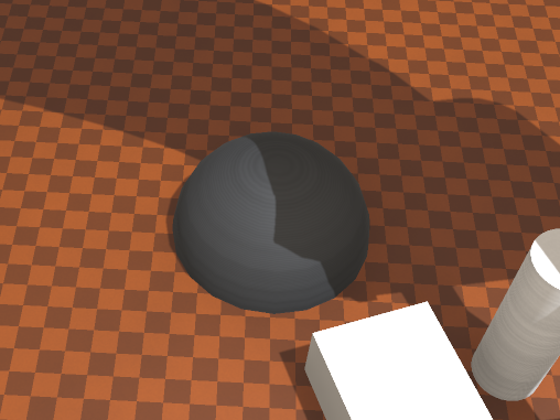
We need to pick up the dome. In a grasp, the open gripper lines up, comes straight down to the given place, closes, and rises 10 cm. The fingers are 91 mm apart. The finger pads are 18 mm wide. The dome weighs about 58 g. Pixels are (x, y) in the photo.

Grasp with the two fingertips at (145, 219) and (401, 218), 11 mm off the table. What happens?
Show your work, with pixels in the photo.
Way in: clear.
The fingers overlap it by 25 mm from their tips.
Width at the pads: 67 mm
Once gripped, the pads press on it about 20° from head-on.
Weight: about 58 g
Center of mass: (273, 207), 3 mm horizontally from the middle of where it's gripped
The pads can hold that.
Answer: It's held firmly, and lifts cleanly.
